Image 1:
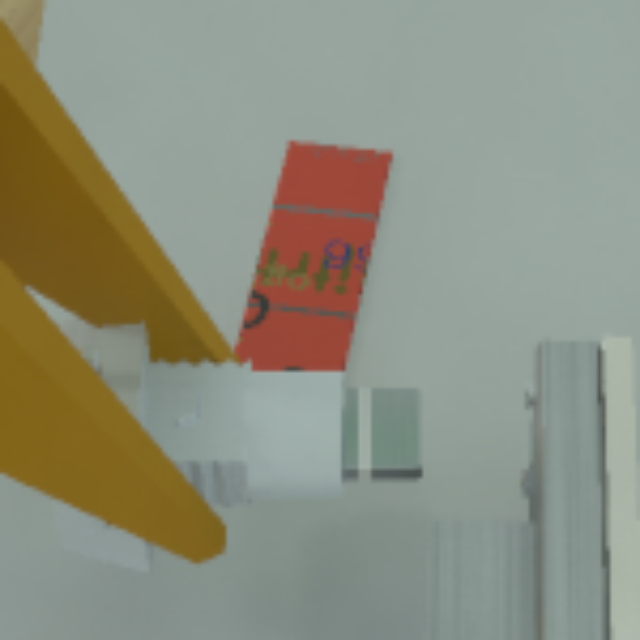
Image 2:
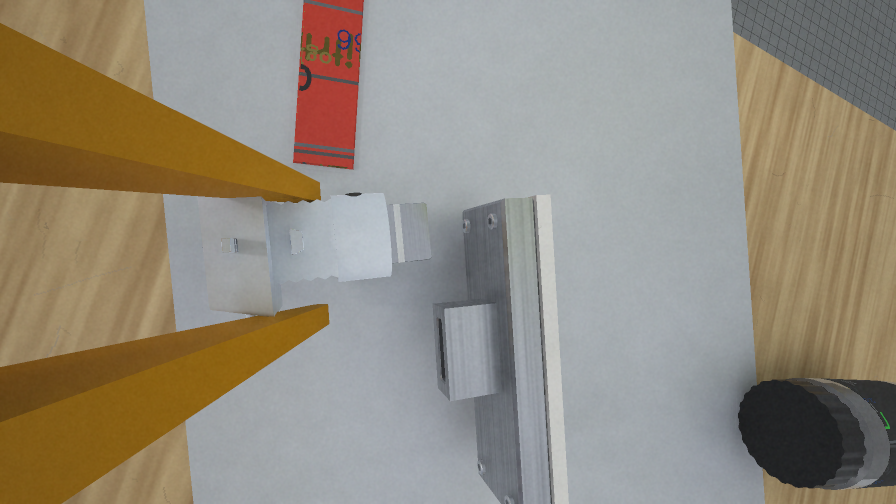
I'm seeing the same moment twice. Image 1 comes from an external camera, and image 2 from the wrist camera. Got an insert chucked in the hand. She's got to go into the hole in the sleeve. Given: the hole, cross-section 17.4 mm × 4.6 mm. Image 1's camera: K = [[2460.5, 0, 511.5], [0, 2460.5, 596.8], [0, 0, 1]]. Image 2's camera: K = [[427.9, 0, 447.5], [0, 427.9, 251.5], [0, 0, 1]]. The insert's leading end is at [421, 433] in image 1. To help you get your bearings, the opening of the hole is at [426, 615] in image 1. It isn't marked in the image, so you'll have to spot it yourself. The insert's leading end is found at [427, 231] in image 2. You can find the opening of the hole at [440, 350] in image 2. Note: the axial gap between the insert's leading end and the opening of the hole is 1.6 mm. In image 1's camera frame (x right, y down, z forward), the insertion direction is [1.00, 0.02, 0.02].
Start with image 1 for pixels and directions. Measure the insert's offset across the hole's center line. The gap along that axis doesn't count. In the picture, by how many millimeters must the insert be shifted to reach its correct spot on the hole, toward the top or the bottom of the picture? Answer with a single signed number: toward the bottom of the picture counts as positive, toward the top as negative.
+26.2 mm

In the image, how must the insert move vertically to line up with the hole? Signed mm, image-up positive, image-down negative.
-26.2 mm

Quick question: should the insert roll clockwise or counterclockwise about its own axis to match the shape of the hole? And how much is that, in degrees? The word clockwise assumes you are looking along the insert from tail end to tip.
0°

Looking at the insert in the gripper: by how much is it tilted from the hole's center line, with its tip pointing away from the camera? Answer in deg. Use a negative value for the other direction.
1

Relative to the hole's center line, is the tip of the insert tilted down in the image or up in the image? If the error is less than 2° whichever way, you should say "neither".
neither

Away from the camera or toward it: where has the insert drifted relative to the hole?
Away from it

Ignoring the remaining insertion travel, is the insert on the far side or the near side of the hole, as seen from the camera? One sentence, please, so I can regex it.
It is on the far side.
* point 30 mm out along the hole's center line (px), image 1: [211, 612]
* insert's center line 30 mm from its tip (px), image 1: [217, 434]
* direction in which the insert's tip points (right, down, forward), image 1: [1.00, -0.01, 0.04]
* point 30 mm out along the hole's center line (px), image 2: [328, 365]
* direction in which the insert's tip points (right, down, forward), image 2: [0.95, -0.10, 0.30]
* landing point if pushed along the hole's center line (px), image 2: [433, 230]
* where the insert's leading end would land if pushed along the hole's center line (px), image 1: [431, 433]
